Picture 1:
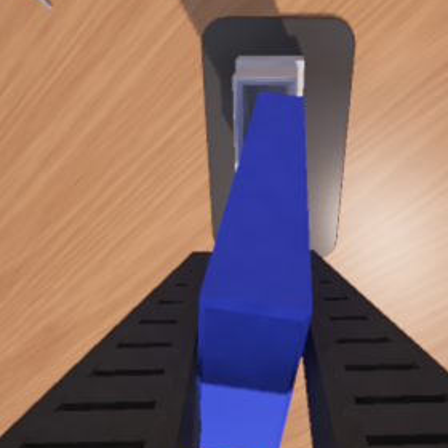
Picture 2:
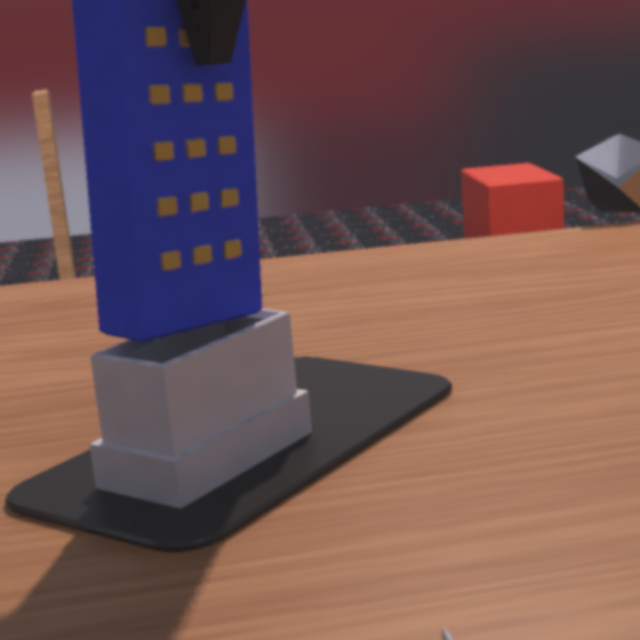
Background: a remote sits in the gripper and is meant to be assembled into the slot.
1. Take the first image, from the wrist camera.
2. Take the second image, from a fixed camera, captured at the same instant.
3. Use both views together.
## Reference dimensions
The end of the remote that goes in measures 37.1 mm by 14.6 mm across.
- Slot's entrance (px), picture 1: (265, 140)
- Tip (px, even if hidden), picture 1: (274, 143)
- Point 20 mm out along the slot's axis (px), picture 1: (260, 163)
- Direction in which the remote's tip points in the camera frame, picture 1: [0.10, -0.47, 0.88]
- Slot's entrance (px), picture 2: (194, 332)
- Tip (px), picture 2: (184, 323)
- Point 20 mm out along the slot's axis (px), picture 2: (184, 248)
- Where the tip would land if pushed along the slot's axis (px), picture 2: (184, 329)
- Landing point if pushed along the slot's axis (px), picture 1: (275, 142)
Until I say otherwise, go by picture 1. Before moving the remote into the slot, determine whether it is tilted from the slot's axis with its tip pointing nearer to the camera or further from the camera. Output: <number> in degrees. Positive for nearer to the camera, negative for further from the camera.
+4
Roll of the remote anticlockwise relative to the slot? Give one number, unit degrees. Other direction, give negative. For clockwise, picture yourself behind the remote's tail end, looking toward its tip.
-6
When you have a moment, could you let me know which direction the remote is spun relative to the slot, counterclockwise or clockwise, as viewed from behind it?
Clockwise
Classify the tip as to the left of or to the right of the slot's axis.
Right
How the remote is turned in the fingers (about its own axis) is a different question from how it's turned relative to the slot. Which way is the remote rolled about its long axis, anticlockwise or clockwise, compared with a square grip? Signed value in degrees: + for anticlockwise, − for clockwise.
-6
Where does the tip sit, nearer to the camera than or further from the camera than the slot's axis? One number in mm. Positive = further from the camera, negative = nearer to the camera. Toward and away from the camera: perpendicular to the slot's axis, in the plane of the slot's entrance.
+0.2
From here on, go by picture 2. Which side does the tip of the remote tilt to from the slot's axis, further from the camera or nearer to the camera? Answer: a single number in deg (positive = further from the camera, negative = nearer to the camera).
-3
